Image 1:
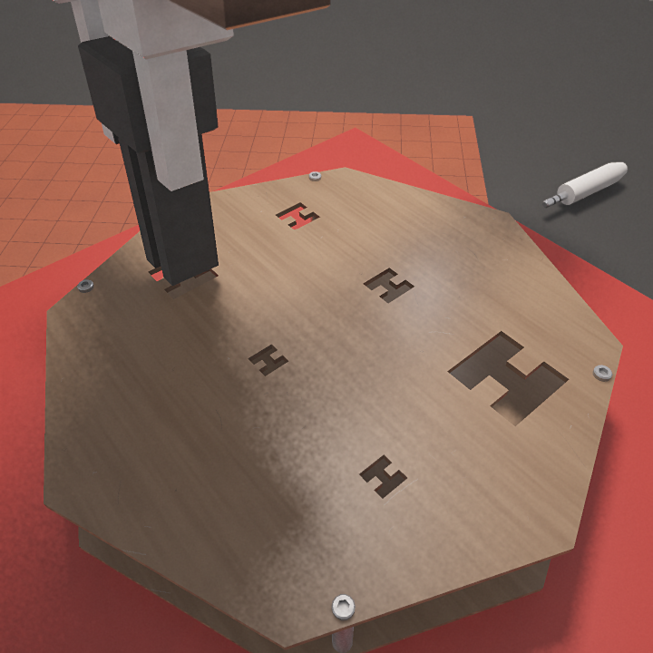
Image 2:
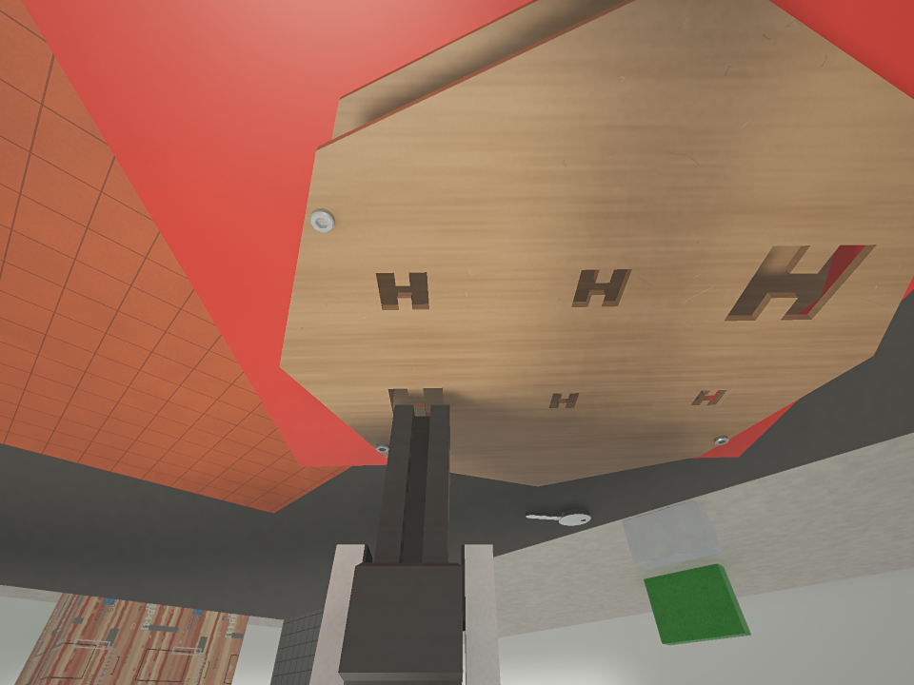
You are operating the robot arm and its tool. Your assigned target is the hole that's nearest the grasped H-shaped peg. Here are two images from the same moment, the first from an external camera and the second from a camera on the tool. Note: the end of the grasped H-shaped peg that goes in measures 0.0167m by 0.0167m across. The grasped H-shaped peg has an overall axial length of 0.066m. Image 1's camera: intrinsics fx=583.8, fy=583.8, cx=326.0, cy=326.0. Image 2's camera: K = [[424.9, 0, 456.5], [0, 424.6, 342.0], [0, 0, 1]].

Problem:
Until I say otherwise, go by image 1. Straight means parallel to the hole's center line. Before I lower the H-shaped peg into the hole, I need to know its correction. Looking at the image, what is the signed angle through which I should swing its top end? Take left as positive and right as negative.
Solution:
3°
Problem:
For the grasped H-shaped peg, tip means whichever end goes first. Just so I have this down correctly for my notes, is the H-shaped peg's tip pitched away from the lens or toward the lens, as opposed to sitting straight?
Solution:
Toward
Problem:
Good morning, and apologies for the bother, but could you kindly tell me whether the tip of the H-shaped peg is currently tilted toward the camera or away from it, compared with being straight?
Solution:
Toward
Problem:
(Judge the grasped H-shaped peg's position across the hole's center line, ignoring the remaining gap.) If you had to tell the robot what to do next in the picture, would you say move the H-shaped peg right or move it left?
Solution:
I'd say move it left.
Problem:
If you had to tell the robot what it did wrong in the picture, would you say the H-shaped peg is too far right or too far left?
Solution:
I'd say it's too far right.
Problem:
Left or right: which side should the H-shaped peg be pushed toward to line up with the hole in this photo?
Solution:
left
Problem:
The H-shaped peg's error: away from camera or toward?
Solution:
Toward the camera.
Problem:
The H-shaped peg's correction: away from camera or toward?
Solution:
Away from the camera.
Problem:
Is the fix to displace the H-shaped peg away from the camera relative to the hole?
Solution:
Yes
